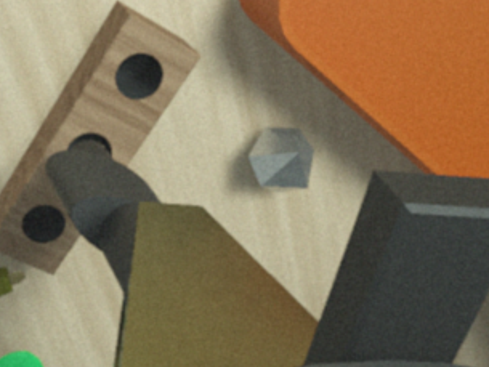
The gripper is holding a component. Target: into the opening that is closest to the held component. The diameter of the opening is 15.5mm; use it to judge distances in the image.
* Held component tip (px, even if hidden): [86, 160]
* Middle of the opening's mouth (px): [89, 154]
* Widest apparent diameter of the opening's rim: 47 px
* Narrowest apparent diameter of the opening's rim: 42 px
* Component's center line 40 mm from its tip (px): [123, 218]
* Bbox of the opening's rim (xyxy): [66, 132, 112, 174]
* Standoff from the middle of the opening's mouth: 19.6 mm
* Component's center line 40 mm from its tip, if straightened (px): [109, 228]
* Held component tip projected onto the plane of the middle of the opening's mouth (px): [78, 135]
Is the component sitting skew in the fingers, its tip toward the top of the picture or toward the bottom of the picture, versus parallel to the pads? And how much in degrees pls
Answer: Down, 7 deg
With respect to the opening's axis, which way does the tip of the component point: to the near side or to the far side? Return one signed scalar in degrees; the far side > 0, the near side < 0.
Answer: +2
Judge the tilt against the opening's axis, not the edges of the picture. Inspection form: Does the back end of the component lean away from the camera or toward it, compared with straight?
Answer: The back end leans 2° toward the camera.
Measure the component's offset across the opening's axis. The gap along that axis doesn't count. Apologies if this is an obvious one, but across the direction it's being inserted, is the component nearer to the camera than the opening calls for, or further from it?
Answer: nearer
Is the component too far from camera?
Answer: No
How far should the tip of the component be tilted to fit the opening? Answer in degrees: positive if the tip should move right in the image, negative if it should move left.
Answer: +6°
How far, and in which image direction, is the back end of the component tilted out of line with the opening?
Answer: 6° to the right
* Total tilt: 6 deg
